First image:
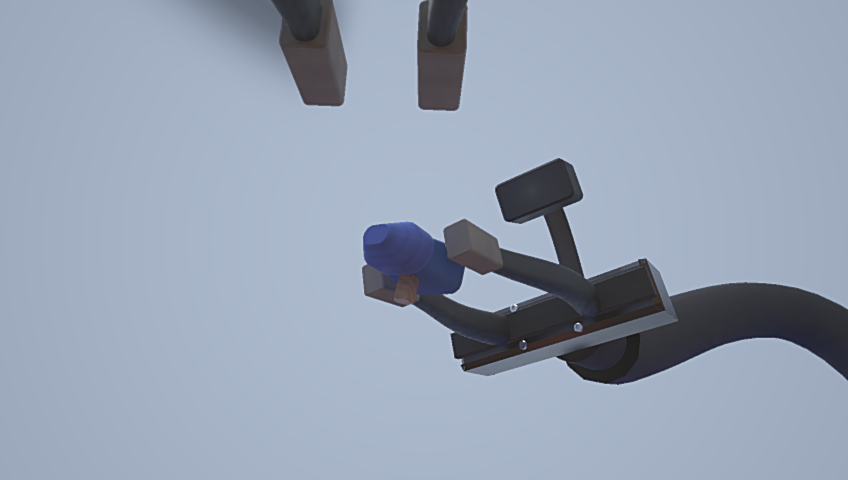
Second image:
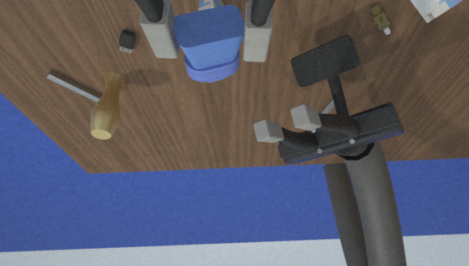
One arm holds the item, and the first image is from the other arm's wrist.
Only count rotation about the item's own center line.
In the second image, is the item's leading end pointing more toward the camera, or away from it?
away
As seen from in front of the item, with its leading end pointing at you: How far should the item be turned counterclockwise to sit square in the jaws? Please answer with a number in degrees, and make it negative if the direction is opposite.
19
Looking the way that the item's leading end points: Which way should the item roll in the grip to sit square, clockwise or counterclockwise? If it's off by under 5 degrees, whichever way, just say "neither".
clockwise
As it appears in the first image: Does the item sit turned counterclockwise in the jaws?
no
